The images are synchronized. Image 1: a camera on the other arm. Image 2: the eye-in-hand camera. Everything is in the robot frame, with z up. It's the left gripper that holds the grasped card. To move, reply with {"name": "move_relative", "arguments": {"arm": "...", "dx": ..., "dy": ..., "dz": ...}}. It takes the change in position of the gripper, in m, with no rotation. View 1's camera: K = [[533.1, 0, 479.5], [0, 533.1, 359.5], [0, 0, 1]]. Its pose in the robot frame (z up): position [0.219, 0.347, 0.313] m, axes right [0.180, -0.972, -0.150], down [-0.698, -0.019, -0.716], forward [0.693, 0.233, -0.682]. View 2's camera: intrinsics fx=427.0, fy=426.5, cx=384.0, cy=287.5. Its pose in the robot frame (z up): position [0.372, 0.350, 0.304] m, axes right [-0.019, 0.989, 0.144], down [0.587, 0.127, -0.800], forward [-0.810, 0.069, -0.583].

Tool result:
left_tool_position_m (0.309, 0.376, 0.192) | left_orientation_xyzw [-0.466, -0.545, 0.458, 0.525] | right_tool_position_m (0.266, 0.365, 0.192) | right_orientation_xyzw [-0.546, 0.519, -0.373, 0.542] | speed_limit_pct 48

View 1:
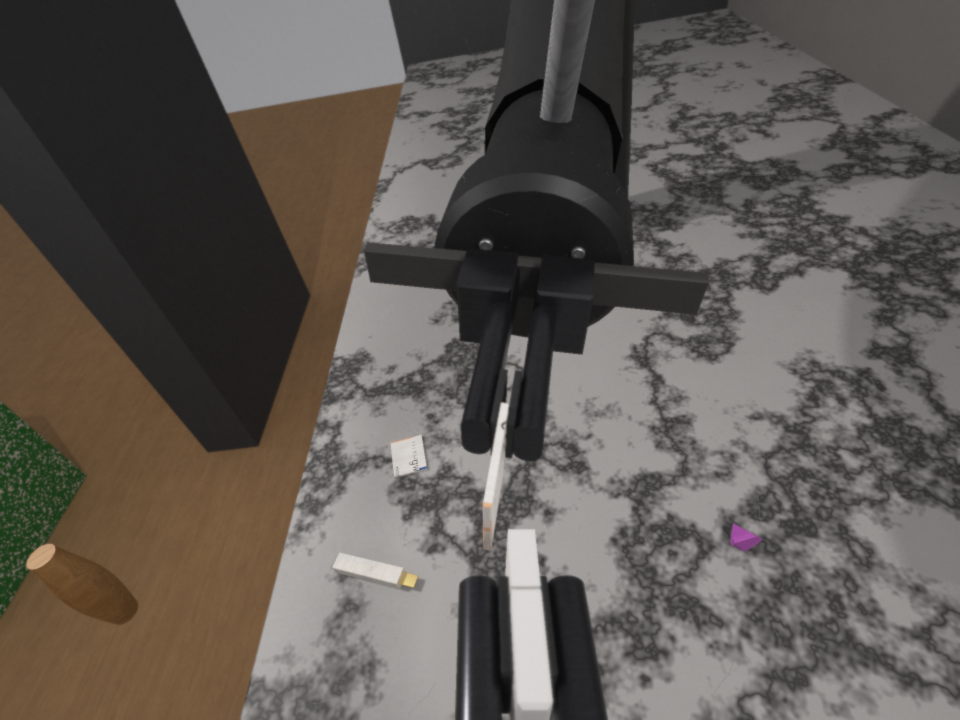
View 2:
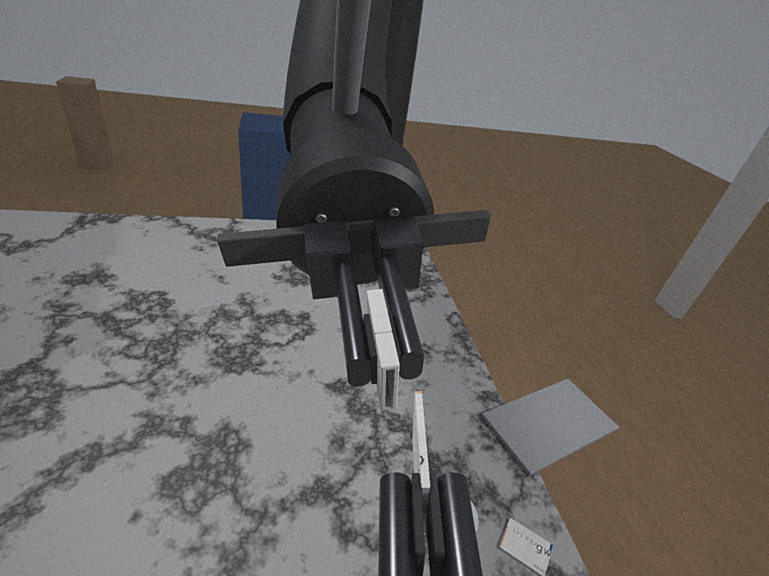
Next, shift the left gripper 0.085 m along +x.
{"name": "move_relative", "arguments": {"arm": "left", "dx": 0.085, "dy": 0.000, "dz": 0.000}}
